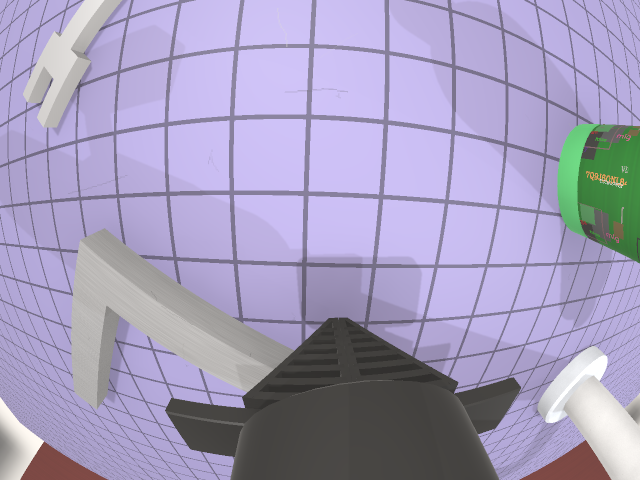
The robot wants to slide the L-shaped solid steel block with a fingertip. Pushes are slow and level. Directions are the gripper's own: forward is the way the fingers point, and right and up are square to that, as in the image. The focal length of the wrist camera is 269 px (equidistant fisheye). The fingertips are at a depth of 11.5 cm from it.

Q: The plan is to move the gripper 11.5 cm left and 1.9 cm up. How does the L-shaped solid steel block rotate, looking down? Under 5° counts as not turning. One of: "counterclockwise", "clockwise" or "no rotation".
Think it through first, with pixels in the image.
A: The push goes from (337, 324) to (110, 283).
In the image, it goes mostly left.
The center of mass is at (151, 351). Projected to the push's height, it's at (154, 347).
The push's line passes above the center of mass.
Pushing left, above the center of mass, turns it counterclockwise.
Answer: counterclockwise
